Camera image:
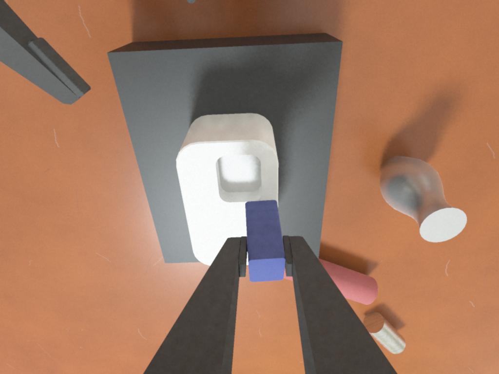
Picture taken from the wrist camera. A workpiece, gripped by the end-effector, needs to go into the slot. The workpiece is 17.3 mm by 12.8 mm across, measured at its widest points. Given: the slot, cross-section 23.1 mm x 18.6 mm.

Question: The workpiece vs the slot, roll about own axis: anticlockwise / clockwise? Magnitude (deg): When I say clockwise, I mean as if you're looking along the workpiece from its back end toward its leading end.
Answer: 0.0°
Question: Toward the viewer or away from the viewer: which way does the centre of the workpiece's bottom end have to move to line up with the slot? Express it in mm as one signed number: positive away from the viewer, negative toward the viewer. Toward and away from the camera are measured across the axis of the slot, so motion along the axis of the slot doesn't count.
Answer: -10.9
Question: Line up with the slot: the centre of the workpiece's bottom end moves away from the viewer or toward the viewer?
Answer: toward
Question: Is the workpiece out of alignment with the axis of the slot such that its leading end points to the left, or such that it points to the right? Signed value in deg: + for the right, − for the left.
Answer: -2.8
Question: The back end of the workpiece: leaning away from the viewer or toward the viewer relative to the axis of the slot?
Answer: away
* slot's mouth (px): [239, 179]
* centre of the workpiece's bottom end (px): [261, 213]
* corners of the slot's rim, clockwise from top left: [214, 156], [260, 154], [262, 201], [219, 202]
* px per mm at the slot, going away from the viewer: 2.0
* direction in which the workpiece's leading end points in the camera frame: [-0.05, -0.74, 0.67]
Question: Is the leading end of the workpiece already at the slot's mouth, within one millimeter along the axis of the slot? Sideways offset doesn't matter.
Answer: no
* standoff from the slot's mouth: 9.2 mm
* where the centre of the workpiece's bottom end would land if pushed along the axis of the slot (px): [260, 200]
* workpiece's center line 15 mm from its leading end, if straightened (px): [262, 238]
